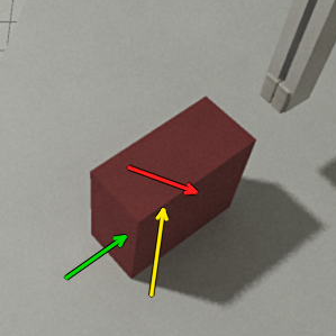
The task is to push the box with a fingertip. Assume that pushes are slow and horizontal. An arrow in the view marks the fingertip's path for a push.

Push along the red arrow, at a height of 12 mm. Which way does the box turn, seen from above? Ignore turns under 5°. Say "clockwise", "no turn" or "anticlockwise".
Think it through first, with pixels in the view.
The push goes from (128, 167) to (195, 191).
In the view, it goes mostly right.
The center of mass is at (167, 190). Projected to the push's height, it's at (163, 209).
The push's line passes above the center of mass.
Pushing right, above the center of mass, turns it clockwise.
Answer: clockwise
